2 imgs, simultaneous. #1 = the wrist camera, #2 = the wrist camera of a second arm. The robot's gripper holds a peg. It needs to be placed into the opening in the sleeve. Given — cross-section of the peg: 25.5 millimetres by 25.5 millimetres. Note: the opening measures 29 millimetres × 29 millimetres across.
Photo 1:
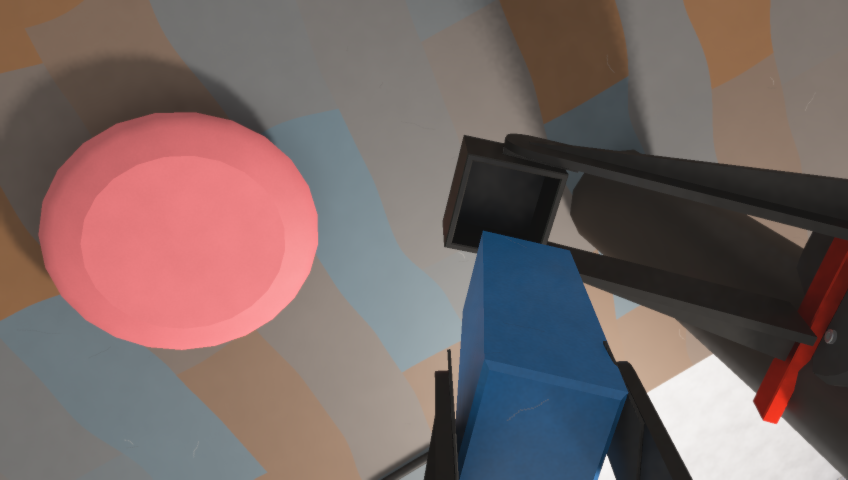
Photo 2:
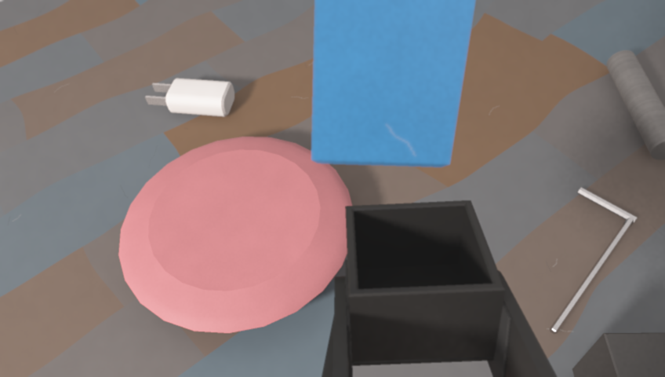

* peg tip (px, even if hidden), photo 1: (515, 279)
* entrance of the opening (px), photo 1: (505, 212)
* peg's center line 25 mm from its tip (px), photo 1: (519, 313)
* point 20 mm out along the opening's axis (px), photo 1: (512, 236)
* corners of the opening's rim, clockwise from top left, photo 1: (472, 161), (560, 179), (535, 259), (451, 243)
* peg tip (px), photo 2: (374, 141)
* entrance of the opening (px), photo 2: (416, 242)
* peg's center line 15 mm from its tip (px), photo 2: (380, 69)
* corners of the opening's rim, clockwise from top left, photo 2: (353, 209), (464, 204), (493, 282), (358, 288)
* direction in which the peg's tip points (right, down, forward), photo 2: [-0.04, 0.89, 0.46]
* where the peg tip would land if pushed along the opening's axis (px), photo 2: (376, 250)
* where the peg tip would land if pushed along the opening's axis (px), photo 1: (504, 240)
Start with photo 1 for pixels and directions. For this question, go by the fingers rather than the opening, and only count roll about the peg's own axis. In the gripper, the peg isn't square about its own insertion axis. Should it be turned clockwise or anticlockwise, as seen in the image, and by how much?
anticlockwise, 16°
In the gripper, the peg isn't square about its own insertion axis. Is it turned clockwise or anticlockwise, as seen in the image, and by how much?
clockwise, 16°
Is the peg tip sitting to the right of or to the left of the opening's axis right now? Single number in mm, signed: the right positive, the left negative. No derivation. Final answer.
-2.8
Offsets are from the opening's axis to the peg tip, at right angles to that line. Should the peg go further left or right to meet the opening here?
right
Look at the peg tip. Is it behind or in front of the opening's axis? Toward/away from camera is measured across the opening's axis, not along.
behind
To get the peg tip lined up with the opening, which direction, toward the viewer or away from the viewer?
toward
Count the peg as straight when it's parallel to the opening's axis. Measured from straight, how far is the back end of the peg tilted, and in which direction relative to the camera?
8°, toward the camera
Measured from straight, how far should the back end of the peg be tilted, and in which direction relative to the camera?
8°, away from the camera
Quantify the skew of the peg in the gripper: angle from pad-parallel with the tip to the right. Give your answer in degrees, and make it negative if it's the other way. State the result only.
+4
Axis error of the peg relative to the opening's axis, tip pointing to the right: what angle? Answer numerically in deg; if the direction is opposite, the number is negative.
+2
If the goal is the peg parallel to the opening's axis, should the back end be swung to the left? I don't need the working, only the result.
no
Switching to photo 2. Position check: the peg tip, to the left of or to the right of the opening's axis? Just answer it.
left
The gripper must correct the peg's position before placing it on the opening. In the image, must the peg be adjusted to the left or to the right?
To the right
